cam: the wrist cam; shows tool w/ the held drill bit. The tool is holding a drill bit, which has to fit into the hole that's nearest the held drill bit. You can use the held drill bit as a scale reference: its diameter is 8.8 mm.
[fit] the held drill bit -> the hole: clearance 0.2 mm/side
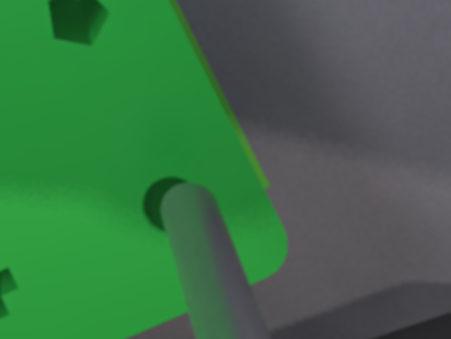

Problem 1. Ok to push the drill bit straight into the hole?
Not yet. Shift the drill bit 2.3 mm left and 4.7 mm to the far side. Then slide it straight in.
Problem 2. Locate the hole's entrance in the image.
[173, 207]
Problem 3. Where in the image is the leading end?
[189, 207]
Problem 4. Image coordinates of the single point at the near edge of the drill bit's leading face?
[181, 185]
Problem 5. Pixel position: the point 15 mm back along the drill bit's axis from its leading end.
[210, 272]
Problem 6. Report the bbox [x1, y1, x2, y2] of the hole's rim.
[144, 179, 201, 234]
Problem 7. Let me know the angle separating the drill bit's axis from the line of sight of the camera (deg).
32°
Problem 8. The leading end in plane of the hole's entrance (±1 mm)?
no
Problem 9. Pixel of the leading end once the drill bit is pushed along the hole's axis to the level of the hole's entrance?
[177, 175]
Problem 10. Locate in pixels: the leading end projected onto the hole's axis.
[184, 241]
